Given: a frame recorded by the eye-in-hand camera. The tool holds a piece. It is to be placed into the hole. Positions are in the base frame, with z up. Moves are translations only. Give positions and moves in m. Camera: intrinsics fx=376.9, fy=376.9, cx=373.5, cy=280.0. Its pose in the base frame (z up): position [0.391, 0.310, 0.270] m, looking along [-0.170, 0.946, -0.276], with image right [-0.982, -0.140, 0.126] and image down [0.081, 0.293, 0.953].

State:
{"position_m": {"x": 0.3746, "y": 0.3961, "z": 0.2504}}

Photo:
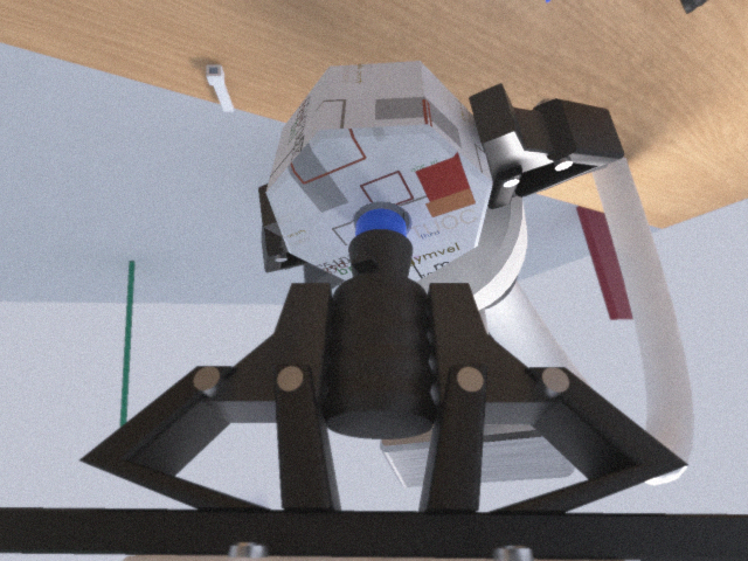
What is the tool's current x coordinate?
0.3746

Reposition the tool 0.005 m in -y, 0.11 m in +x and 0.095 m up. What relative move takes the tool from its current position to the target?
{"x": 0.1100, "y": -0.0050, "z": 0.0950}

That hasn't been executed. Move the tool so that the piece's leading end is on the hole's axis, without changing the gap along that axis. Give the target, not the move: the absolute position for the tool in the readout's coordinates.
{"x": 0.3744, "y": 0.3963, "z": 0.2505}
